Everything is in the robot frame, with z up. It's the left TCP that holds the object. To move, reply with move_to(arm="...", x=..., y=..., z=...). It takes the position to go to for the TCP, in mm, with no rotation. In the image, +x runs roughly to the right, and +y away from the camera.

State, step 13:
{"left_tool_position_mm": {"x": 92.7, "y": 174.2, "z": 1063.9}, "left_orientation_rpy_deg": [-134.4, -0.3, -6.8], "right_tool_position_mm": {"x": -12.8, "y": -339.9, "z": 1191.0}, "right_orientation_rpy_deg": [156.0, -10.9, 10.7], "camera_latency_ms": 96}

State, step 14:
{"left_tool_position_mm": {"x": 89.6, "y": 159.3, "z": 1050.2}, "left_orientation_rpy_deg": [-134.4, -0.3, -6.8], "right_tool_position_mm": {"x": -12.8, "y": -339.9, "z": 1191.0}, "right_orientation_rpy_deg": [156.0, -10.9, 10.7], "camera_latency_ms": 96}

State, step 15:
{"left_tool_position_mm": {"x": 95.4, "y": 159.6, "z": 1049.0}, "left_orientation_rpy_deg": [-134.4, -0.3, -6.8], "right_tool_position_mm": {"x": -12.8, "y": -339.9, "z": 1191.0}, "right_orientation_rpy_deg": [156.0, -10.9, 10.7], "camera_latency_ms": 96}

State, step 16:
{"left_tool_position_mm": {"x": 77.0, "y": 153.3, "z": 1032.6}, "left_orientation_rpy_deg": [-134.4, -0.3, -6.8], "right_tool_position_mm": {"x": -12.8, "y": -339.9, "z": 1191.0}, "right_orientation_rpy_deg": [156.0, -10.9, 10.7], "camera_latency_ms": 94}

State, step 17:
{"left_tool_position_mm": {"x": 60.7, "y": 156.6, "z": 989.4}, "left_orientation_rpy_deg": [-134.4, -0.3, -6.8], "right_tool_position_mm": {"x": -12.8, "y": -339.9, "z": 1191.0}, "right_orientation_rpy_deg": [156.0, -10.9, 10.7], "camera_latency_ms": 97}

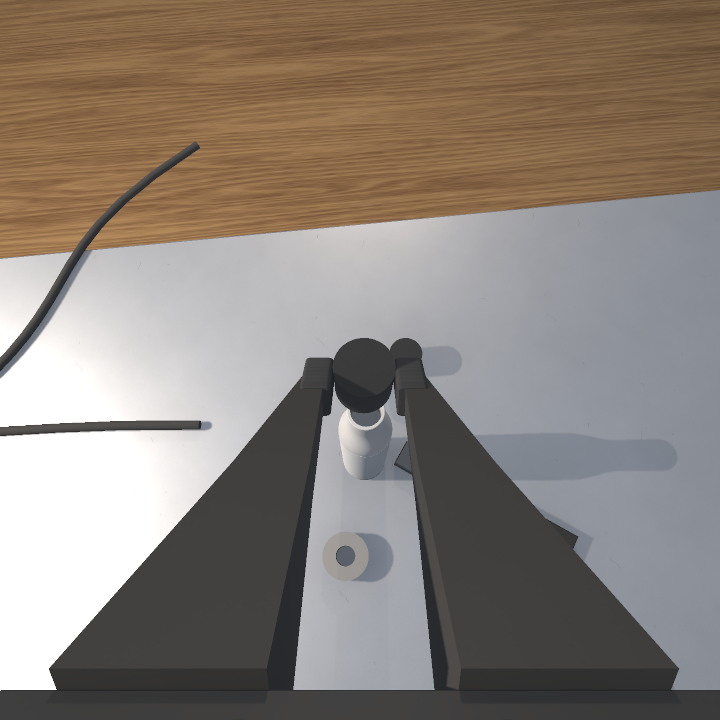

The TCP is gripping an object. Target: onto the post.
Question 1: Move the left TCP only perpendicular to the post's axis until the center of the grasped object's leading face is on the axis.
move_to(arm="left", x=62.0, y=156.5, z=989.4)

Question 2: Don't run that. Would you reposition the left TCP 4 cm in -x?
move_to(arm="left", x=20.7, y=156.6, z=989.4)
